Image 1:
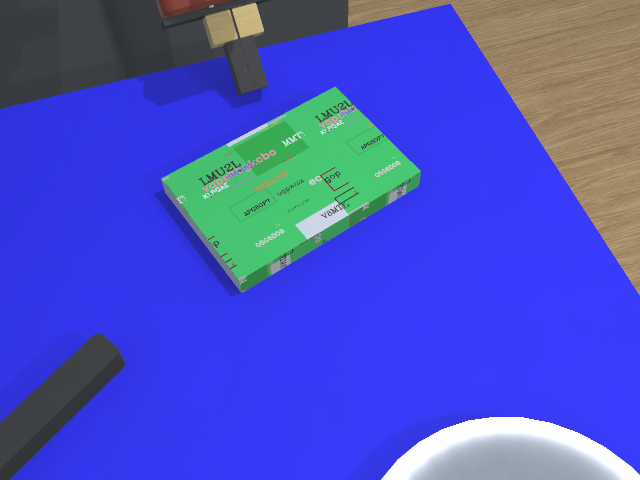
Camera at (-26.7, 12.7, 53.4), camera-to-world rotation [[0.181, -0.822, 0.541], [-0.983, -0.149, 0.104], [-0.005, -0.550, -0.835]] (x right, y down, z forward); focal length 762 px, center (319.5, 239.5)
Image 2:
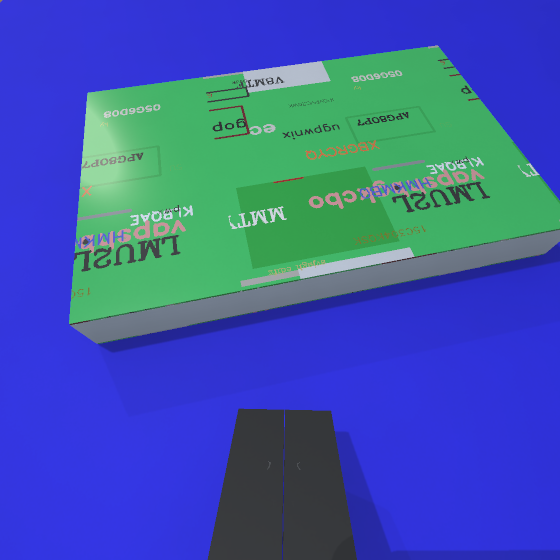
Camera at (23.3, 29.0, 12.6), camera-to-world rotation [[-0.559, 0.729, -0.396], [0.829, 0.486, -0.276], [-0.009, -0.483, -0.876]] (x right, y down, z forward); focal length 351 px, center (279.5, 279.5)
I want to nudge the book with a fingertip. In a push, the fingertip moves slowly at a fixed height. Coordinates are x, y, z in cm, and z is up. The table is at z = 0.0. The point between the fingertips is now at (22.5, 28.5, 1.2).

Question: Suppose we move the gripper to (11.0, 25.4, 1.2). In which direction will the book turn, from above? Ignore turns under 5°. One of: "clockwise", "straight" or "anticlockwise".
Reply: anticlockwise

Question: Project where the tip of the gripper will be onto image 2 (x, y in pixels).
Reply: (368, 165)

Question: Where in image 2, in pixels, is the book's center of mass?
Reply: (298, 167)

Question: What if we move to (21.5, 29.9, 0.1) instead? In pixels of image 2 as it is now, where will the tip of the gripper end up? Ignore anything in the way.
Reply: (336, 439)
